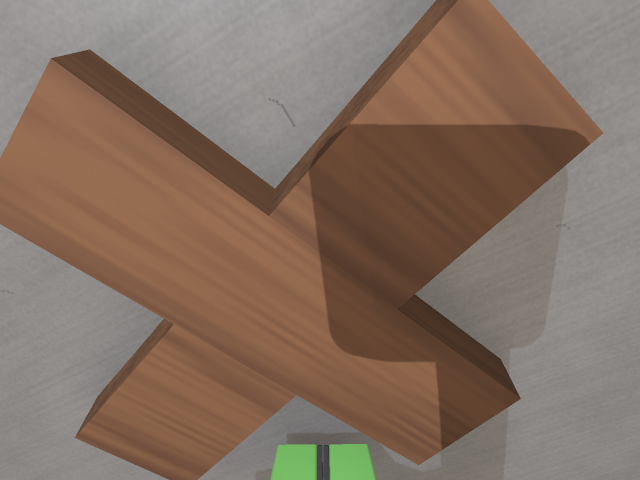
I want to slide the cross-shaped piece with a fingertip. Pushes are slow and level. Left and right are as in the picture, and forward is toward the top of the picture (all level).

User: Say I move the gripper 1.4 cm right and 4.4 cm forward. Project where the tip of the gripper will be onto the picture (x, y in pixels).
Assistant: (402, 313)

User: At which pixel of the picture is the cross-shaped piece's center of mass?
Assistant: (286, 298)

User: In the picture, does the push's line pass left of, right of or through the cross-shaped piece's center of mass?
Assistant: Right of it

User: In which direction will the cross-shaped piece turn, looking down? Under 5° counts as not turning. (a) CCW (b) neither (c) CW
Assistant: a

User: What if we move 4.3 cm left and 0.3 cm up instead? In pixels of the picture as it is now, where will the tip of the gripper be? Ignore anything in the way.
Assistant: (133, 476)

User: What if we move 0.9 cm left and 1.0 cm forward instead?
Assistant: (284, 436)
